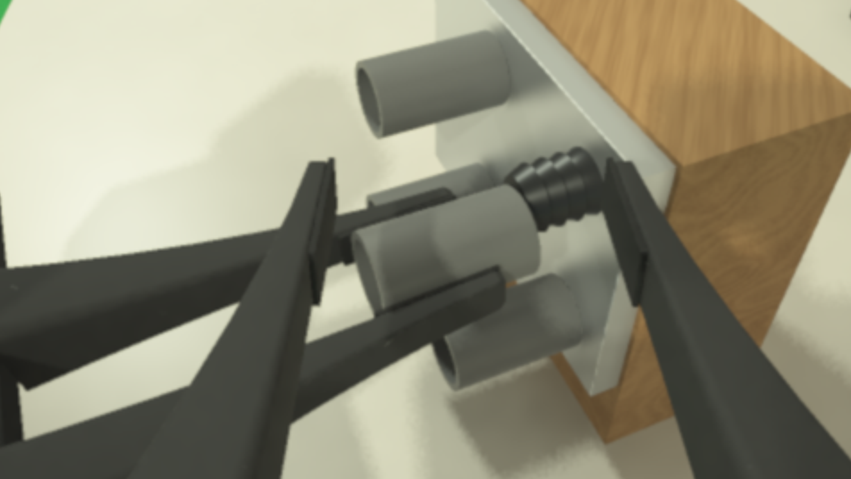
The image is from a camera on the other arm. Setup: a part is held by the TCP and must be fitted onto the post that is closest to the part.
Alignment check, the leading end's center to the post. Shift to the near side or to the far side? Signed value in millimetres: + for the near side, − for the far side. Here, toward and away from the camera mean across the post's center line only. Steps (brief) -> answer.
Leading end at (519, 229), post at (515, 202)
Gap along the axis ≈ 1.7 mm
Pushed straight on, it lands at (526, 227)
Its miss has a component of 2.4 px to the near side
Scale that way ≈ 1.72 px/mm
Offset = 2.4 / 1.72 = 1.4 mm
So: -1.4
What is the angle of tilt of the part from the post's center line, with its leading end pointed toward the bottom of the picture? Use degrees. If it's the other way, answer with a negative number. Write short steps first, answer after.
Leading end at (519, 229)
30 mm back along its center line: (386, 272)
If it were straight, that would be at (386, 272)
The difference has a component of 0.0 px toward the top of the picture
At about 4.97 px/mm, that's 0.0 / 4.97 = 0.0 mm
Its tail end leans asin(0.0 / 30) = 0° that way
So: 0
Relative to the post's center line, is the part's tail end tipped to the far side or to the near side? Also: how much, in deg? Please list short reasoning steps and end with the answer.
Leading end at (519, 229)
30 mm back along its center line: (386, 272)
If it were straight, that would be at (386, 272)
The difference has a component of 0.0 px to the far side
At about 1.0 px/mm, that's 0.0 / 1.0 = 0.0 mm
Its tail end leans asin(0.0 / 30) = 0° that way
So: 0°
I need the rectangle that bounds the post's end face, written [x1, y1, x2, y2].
[502, 175, 529, 230]
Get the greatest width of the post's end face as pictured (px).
58 px
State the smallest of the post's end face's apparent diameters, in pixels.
21 px
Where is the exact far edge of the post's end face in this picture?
(506, 206)
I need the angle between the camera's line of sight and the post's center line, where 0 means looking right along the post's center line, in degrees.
69°
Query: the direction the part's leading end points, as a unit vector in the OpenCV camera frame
[0.92, -0.28, 0.28]
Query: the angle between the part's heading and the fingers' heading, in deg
4°
